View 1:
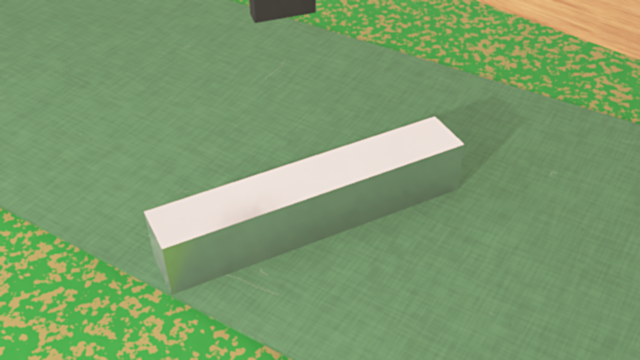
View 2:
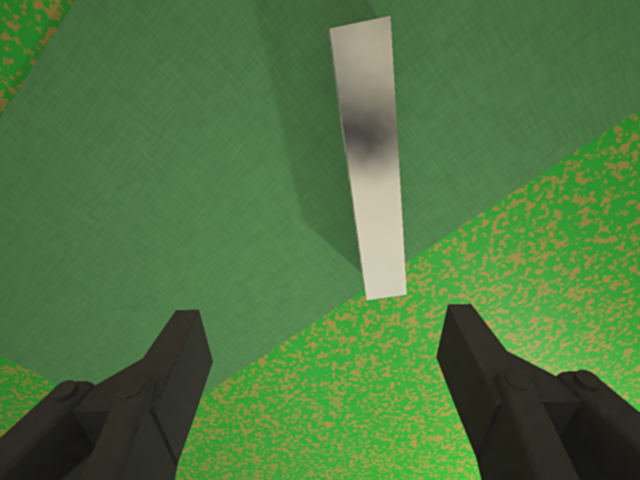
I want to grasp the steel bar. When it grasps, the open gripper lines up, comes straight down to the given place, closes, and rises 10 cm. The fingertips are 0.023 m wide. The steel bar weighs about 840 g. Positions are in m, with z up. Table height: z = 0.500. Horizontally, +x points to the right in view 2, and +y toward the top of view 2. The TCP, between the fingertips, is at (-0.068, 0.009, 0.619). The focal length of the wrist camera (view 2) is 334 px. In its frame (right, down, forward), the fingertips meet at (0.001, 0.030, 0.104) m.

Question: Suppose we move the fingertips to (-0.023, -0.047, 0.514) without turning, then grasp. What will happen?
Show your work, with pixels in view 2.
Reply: Open fingertips: (333, 279) and (443, 277)
Their height above the table: 0.014 m
Way in: clear.
The fingers overlap it by 0.014 m from their tips.
Width at the pads: 0.027 m
Once gripped, the pads press on it about 5° from head-on.
Weight: about 840 g
Center of mass: (372, 179), 0.069 m horizontally from the middle of where it's gripped
That's more twist than the pads can resist.
Answer: It swings in the fingers, since they grip too far from its center of mass.
